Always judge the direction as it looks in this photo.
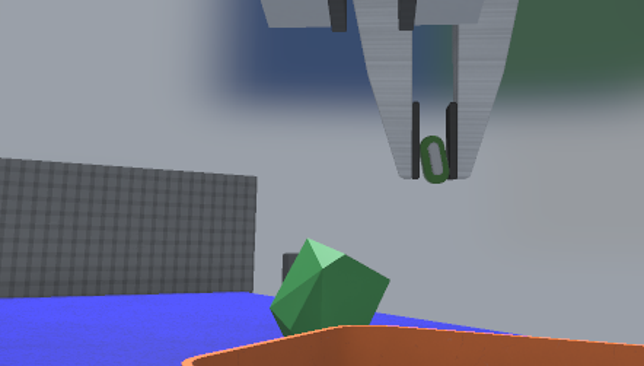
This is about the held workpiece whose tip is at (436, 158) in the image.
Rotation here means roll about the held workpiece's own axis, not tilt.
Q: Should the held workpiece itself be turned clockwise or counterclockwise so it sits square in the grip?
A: clockwise
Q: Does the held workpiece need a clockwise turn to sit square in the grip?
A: yes
